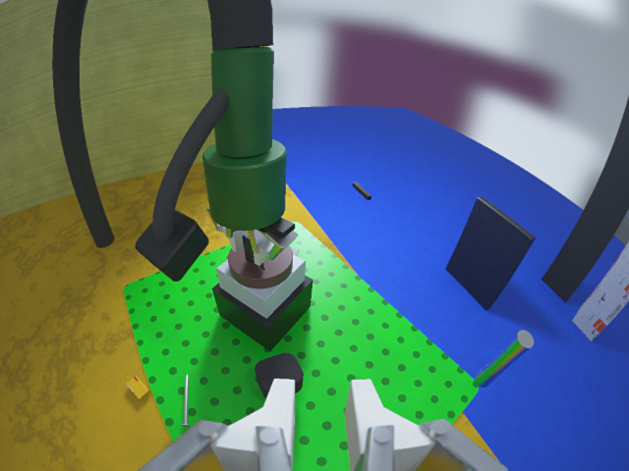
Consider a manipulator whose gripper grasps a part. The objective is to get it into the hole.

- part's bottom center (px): [254, 264]
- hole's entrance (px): [255, 264]
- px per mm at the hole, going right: 1.0
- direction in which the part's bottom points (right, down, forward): [-0.03, 0.80, 0.60]
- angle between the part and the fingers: 3°
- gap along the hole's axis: 0.07 cm
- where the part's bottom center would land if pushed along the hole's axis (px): [254, 264]

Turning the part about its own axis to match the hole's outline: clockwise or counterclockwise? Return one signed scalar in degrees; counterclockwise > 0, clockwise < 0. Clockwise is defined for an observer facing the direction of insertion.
0

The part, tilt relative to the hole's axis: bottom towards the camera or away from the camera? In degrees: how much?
towards, 2°

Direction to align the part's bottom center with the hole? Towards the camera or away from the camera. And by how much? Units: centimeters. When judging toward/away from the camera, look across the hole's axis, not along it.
away, 0.04 cm
